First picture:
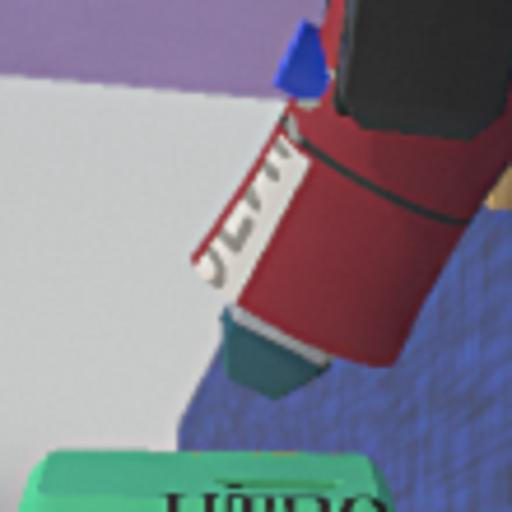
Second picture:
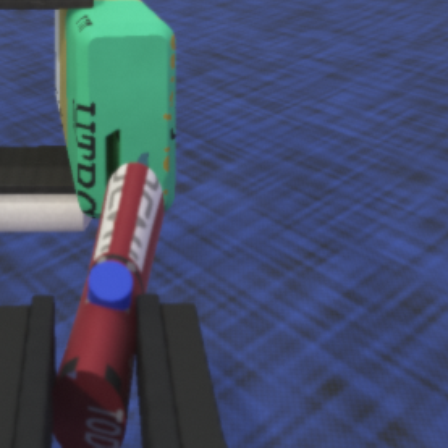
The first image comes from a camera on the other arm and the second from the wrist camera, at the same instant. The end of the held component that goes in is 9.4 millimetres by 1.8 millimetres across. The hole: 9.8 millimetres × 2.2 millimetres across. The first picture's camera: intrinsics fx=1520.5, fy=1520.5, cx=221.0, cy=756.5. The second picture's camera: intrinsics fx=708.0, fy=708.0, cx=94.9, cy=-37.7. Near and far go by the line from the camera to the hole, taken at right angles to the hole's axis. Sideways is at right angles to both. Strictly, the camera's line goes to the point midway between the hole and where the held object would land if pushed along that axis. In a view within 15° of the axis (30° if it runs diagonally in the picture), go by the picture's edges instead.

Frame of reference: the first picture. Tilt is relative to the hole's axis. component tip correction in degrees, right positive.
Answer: 25
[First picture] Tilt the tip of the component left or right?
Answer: Right
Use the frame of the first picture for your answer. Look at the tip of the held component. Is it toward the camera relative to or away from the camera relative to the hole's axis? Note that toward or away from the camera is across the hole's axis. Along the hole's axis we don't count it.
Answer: away
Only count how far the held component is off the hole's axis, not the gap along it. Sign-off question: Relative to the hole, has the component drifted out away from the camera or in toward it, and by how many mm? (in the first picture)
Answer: Out away from the camera, 3.1 mm
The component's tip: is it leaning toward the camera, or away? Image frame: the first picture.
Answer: away
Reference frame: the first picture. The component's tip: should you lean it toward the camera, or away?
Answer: toward
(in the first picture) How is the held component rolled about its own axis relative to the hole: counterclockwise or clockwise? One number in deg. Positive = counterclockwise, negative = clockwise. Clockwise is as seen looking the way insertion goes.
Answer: -4
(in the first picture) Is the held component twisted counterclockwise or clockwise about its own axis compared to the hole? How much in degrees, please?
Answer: clockwise, 4°
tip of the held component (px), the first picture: [251, 386]
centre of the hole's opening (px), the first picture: [278, 483]
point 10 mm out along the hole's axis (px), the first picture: [283, 357]
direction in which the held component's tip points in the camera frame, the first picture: [-0.42, 0.58, 0.70]
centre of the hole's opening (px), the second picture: [113, 162]
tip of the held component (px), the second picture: [143, 165]
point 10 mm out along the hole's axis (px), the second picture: [124, 192]
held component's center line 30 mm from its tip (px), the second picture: [94, 384]
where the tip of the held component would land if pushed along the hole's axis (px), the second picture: [134, 146]
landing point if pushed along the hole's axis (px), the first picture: [249, 470]
